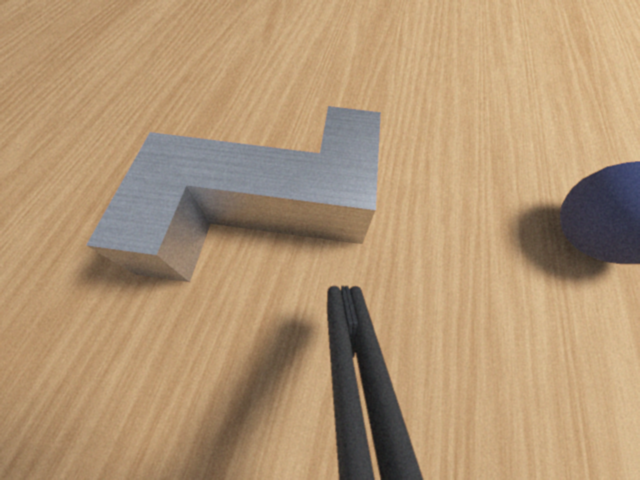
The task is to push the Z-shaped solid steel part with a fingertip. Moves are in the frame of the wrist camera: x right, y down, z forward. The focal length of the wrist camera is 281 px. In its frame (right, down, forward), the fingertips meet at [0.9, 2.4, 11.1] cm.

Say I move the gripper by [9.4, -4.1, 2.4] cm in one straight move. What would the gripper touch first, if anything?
Nothing

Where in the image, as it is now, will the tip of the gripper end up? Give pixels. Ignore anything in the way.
[535, 205]

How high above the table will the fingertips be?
2.5 cm
